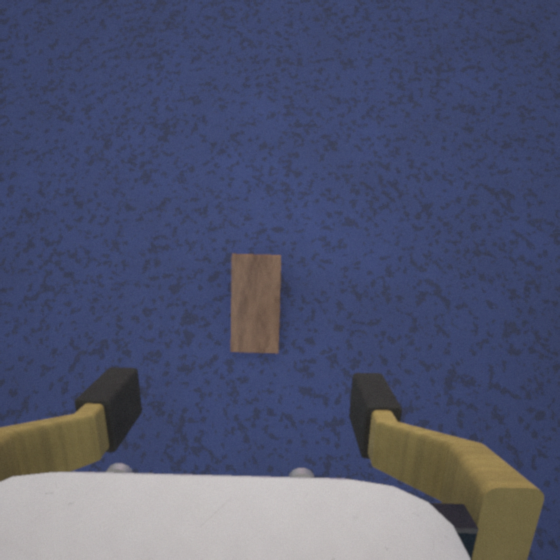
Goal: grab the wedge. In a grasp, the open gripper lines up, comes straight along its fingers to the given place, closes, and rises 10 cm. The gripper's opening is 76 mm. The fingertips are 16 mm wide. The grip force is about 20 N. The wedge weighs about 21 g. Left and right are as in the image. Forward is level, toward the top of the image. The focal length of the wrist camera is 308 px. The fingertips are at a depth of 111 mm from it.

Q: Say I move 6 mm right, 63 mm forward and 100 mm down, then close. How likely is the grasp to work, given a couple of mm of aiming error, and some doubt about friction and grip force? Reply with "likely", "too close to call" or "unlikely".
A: likely

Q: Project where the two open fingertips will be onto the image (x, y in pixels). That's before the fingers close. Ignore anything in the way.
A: (219, 289) and (323, 291)

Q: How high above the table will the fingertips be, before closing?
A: 8 mm

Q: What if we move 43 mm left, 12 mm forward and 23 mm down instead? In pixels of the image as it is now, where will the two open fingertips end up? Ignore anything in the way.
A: (70, 357) and (239, 361)

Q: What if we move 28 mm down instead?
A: (168, 386) and (336, 390)

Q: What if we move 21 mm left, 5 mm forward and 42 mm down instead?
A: (136, 373) and (288, 377)
